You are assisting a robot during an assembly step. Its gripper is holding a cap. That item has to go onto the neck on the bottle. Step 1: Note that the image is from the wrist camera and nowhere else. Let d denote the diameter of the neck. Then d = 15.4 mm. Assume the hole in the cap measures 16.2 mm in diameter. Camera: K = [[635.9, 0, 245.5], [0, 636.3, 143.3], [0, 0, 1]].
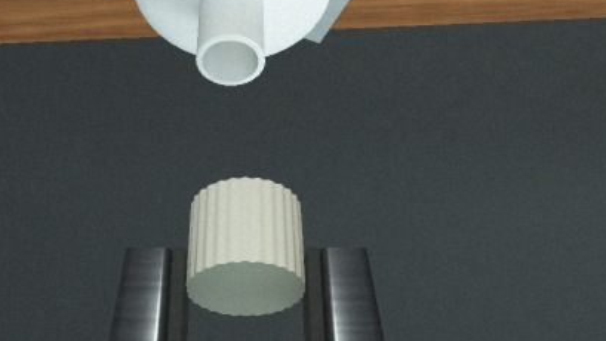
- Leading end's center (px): [245, 209]
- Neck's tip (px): [230, 61]
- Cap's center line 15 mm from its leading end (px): [245, 284]
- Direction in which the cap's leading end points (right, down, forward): [0.00, -0.77, 0.63]
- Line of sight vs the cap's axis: 56.6°
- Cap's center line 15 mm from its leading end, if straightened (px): [245, 284]
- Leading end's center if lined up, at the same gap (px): [227, 210]
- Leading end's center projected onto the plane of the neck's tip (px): [245, 61]

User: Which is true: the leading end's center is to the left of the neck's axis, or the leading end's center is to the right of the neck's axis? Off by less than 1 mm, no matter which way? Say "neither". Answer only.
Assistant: Right

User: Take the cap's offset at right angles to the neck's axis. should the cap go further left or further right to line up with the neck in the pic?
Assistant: further left
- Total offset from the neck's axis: 3.4 mm
